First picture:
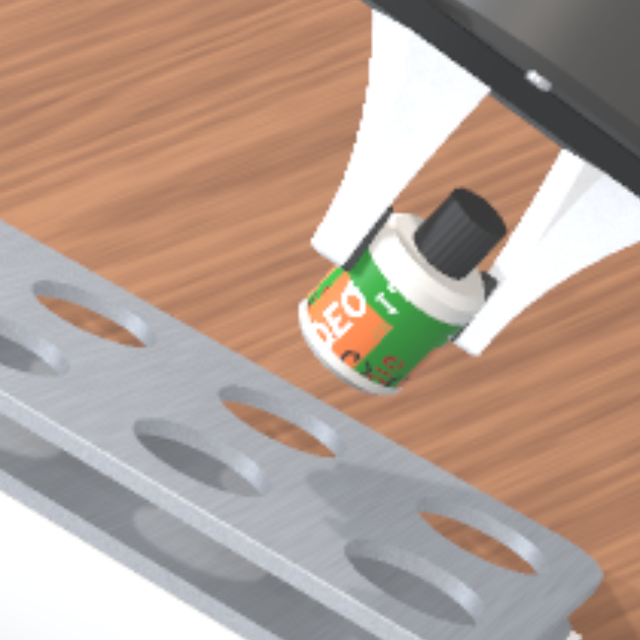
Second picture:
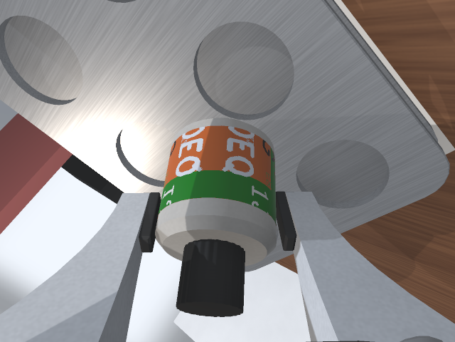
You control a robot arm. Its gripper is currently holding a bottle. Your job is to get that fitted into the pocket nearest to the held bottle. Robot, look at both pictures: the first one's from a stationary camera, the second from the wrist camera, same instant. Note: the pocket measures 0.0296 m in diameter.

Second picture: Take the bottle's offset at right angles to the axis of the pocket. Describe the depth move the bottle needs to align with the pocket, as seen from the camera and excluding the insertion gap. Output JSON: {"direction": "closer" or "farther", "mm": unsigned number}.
{"direction": "closer", "mm": 10.6}
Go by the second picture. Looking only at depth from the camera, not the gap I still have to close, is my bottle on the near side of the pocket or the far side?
It's on the far side.
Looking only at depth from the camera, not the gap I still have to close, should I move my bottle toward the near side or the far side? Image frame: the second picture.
Toward the near side.
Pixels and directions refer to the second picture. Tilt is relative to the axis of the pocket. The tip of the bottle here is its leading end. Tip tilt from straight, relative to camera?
14° toward the camera.
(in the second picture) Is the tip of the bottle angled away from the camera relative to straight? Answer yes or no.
no
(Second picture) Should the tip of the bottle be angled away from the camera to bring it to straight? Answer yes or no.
yes
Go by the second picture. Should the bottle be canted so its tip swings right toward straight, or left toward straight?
Right
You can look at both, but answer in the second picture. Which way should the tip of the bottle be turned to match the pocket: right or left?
Right
